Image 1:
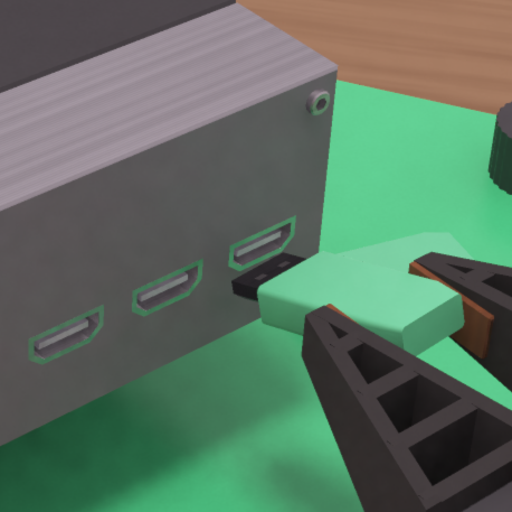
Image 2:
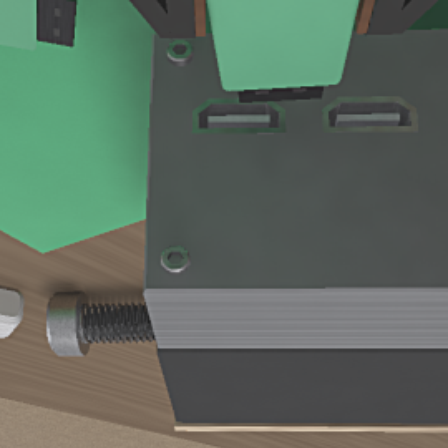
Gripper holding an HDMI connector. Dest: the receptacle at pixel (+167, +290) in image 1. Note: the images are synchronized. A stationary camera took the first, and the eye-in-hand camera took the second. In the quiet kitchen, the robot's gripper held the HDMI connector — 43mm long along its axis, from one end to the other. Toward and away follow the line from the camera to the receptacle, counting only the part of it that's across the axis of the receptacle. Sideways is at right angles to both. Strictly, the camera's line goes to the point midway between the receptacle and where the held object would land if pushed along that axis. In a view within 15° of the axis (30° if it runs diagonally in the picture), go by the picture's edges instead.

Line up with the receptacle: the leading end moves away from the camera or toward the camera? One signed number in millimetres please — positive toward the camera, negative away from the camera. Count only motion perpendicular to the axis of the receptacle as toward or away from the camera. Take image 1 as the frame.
11

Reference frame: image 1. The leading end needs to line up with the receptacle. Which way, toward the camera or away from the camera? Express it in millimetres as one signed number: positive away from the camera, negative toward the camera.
-11

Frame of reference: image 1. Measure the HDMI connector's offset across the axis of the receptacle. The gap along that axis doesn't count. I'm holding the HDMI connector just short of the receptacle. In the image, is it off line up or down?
up

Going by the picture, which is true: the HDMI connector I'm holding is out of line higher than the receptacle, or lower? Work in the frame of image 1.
higher

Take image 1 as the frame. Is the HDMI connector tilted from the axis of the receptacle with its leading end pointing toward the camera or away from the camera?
away
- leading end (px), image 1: (258, 276)
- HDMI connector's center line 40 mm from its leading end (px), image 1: (419, 323)
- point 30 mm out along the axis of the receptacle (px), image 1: (273, 373)
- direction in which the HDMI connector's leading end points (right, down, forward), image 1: [-0.66, -0.19, 0.72]
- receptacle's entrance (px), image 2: (369, 114)
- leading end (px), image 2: (280, 88)
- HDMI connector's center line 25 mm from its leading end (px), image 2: (282, 10)
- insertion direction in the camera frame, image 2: [0.03, 0.26, 0.97]
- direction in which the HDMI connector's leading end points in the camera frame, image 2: [0.11, -0.04, 0.99]
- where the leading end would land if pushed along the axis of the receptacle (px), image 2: (277, 114)
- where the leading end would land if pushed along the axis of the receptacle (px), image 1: (234, 259)

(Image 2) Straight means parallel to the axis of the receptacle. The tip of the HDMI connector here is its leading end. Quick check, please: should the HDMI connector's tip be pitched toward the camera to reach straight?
Yes

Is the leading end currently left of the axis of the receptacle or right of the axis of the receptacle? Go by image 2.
left

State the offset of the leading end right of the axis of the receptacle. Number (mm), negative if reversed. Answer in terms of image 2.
-16
